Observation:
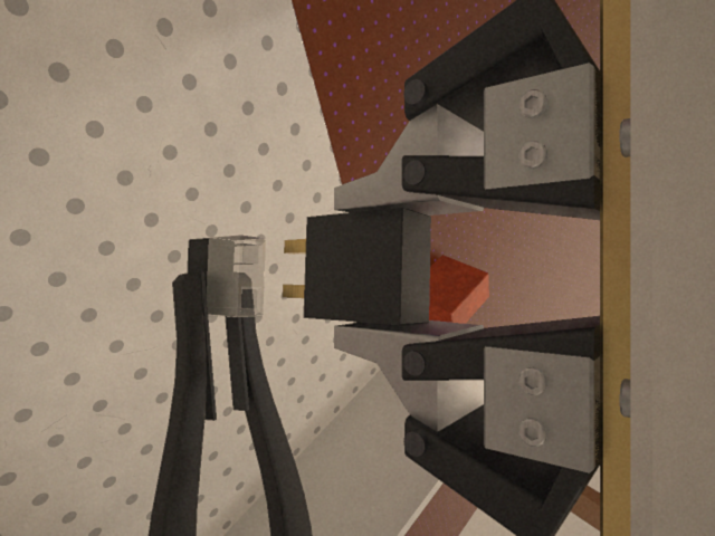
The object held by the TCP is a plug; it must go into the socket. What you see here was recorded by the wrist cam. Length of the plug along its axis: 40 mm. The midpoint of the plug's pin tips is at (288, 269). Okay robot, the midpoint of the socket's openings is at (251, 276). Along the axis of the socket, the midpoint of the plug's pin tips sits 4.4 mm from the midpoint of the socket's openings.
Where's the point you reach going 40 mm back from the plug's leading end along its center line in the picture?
(416, 267)
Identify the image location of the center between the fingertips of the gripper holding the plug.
(364, 267)
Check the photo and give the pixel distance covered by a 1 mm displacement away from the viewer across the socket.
3.0
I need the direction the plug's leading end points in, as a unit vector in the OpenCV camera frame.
[-0.80, 0.01, 0.60]
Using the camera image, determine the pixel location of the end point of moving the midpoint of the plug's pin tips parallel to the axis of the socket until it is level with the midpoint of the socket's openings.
(277, 269)
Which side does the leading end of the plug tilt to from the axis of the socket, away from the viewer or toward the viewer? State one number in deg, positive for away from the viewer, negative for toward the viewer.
-1
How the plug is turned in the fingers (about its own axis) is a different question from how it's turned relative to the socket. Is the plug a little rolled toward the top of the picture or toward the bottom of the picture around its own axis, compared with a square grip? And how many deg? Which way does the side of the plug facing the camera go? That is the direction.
Up, 3°
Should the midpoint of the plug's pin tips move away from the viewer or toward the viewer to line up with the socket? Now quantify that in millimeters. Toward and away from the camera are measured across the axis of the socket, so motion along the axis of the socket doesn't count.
Toward, 8.9 mm
